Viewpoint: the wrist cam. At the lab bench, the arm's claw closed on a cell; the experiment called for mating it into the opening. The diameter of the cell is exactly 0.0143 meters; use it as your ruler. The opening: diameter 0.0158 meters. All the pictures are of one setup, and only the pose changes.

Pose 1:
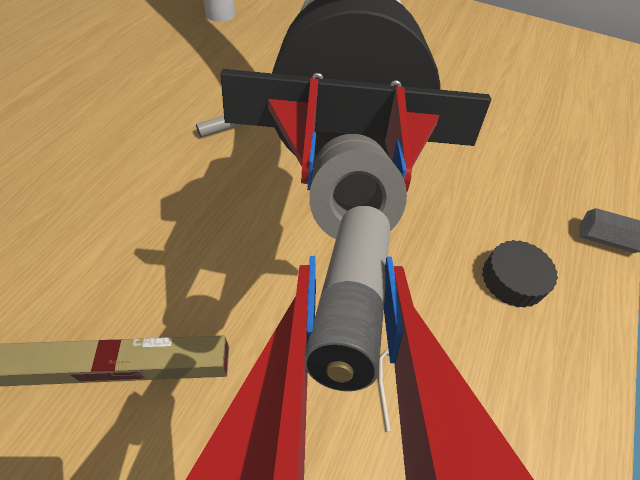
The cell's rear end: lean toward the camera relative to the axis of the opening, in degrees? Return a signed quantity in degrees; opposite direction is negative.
-10.0
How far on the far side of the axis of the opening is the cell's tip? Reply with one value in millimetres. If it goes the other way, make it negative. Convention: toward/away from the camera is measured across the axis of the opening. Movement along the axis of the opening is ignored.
4.5
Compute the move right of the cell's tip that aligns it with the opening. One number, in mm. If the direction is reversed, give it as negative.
0.0
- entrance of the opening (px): (357, 199)

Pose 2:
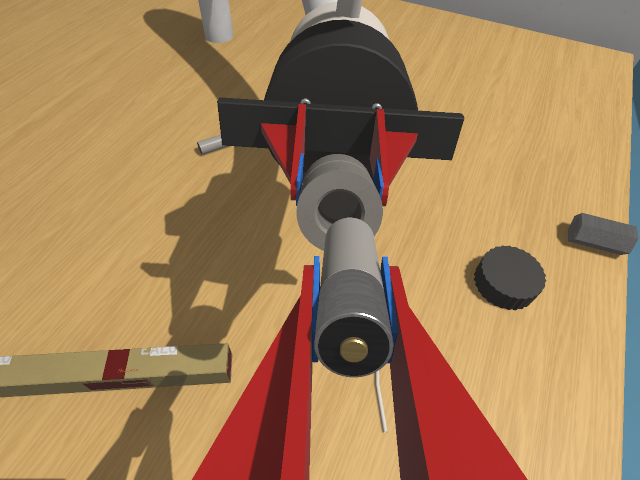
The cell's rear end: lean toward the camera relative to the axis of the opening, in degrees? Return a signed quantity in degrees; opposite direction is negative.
-2.1
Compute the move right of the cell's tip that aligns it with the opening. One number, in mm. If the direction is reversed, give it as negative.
-2.1
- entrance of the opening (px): (339, 213)

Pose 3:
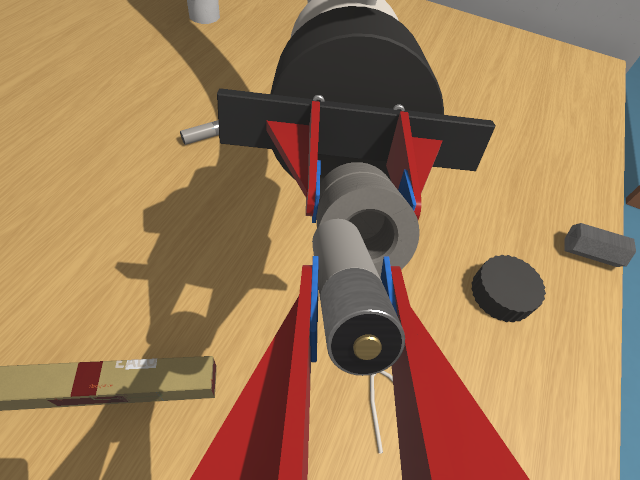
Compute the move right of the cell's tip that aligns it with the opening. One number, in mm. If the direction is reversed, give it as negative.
9.4
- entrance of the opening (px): (368, 237)

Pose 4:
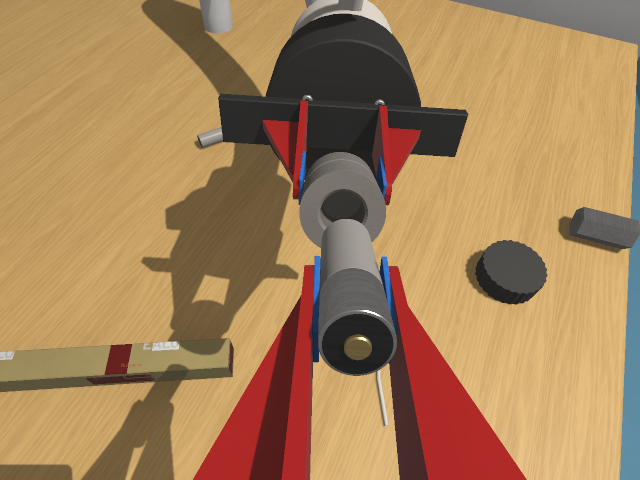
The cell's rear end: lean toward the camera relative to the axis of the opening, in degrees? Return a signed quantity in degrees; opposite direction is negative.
0.0
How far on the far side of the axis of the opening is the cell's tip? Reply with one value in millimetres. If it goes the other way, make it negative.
0.0
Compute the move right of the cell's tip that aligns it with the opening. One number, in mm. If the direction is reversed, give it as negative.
0.0
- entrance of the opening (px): (342, 213)

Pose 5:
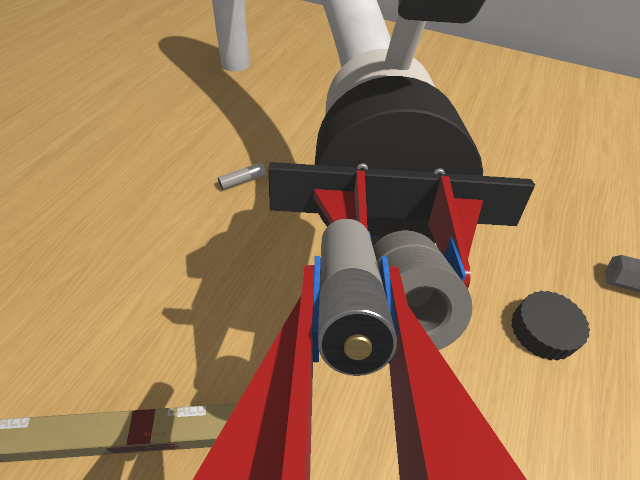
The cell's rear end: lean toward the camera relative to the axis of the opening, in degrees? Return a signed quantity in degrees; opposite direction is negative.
-2.7
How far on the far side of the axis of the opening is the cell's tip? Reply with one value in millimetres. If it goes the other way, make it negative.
-31.0
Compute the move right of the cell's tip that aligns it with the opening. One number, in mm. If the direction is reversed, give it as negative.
15.5
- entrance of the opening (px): (423, 311)

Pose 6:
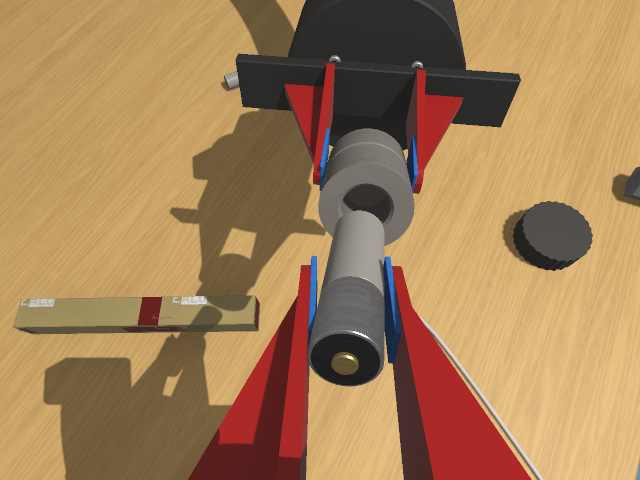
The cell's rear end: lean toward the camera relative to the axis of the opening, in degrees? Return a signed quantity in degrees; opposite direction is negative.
1.8
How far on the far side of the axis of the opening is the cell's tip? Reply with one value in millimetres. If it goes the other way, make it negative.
-0.1
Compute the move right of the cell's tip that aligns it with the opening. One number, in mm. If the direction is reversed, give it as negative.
1.8
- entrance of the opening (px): (365, 209)

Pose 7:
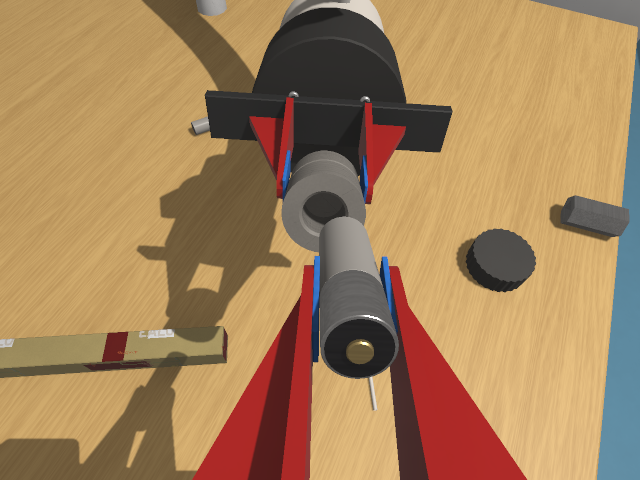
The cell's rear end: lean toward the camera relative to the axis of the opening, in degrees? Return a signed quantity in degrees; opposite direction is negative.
0.7
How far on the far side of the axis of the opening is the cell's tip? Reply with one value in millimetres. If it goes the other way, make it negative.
-3.5
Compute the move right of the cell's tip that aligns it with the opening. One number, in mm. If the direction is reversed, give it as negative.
-6.1
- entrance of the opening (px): (323, 214)
